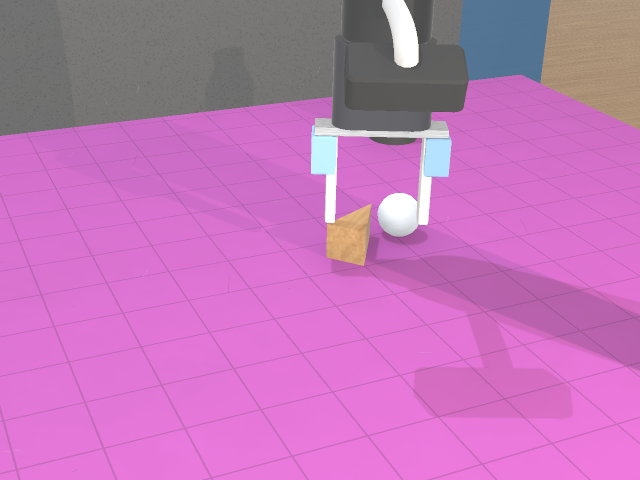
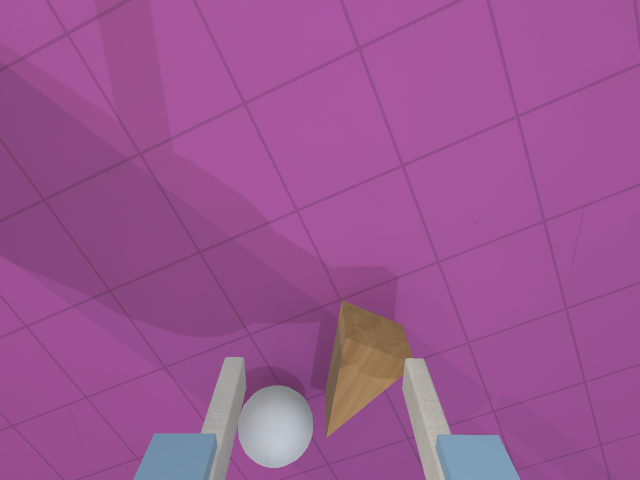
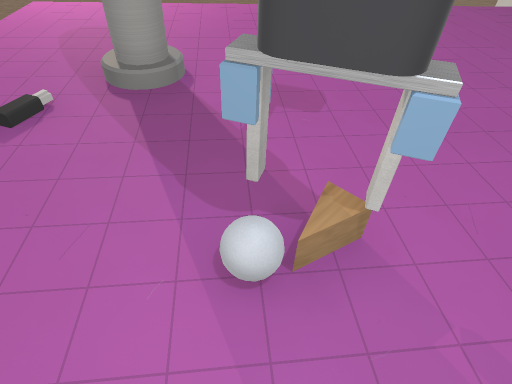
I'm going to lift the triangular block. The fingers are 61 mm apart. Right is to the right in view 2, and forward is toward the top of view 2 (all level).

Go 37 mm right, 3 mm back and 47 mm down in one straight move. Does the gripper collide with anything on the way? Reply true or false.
true
